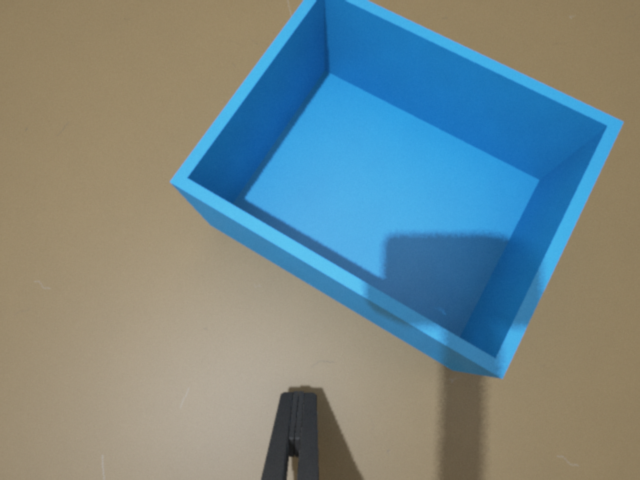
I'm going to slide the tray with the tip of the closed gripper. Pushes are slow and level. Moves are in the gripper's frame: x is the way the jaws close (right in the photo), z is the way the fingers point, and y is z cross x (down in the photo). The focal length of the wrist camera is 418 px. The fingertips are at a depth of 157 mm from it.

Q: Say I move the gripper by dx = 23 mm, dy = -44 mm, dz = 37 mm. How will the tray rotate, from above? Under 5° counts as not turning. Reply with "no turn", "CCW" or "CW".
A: no turn

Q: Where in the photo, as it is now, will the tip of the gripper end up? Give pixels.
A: [361, 251]

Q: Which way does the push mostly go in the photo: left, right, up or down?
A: up

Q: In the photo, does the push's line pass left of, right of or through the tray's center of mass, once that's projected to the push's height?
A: Through it
